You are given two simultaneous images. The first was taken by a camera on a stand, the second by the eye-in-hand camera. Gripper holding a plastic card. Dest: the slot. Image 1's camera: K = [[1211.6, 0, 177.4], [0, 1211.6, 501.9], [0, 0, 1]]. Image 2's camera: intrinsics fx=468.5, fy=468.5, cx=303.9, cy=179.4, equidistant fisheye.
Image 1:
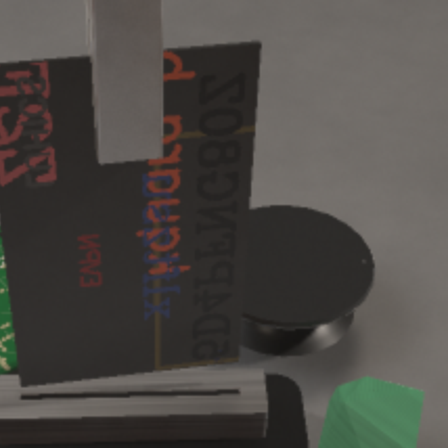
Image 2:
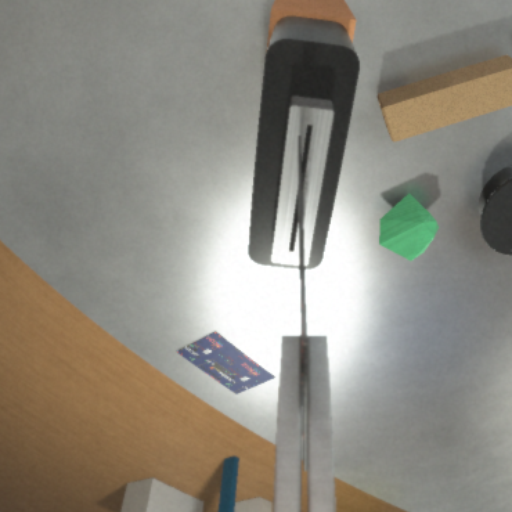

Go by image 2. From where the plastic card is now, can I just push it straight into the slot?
No. Turn the plastic card 7 deg clockwise, as seen from its tail end. Then guide it straight in.

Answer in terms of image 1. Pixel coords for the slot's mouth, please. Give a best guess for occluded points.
[130, 393]

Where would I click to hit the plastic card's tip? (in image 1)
[130, 374]

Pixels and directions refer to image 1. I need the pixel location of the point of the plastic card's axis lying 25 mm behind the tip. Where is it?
[128, 296]

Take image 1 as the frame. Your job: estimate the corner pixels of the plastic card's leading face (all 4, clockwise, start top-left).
[26, 384], [232, 360], [233, 363], [26, 387]

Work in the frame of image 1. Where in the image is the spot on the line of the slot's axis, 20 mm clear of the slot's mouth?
[129, 336]

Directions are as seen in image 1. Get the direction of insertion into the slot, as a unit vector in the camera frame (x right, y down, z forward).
[-0.01, 0.61, 0.79]

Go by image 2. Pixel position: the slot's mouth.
[299, 193]

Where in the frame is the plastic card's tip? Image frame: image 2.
[299, 204]

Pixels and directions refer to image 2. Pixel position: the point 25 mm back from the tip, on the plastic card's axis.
[300, 248]

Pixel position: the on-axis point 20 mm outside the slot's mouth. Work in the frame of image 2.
[299, 225]

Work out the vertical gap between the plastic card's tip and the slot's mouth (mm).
7.1

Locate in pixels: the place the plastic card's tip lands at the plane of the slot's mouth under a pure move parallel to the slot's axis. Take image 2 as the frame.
[299, 194]

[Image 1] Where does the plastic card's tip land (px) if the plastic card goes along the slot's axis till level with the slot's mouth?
[131, 393]
